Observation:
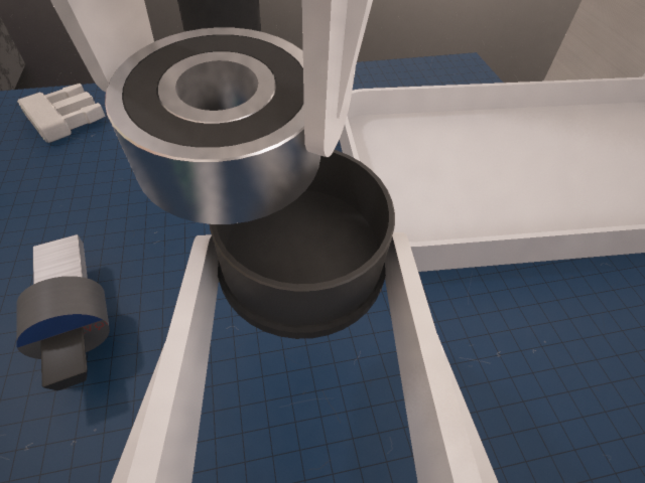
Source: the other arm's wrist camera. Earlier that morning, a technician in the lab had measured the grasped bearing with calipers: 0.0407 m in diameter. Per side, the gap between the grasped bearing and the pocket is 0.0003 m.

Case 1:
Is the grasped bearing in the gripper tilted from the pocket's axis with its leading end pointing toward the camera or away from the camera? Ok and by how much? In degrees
0°

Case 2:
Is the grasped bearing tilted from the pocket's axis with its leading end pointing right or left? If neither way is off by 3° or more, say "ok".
ok

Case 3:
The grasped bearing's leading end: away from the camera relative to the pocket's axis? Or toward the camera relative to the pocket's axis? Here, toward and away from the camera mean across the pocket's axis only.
away

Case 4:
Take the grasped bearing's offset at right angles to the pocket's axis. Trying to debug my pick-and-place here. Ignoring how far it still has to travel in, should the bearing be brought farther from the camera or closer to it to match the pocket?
Closer

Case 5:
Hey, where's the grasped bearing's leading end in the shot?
(229, 151)

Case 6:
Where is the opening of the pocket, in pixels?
(302, 208)

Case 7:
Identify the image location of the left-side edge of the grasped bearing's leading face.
(135, 157)

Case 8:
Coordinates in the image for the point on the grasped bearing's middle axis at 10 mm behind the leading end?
(222, 115)

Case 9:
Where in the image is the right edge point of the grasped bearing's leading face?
(319, 145)

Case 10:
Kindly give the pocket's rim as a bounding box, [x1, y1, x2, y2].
[215, 147, 388, 283]

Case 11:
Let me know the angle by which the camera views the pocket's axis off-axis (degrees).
39°

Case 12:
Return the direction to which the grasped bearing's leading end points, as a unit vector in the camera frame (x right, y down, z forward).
[-0.04, 0.57, 0.82]

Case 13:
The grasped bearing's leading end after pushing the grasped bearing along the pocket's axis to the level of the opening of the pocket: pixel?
(235, 187)

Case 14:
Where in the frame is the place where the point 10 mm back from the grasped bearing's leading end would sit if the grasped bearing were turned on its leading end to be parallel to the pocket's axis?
(222, 115)
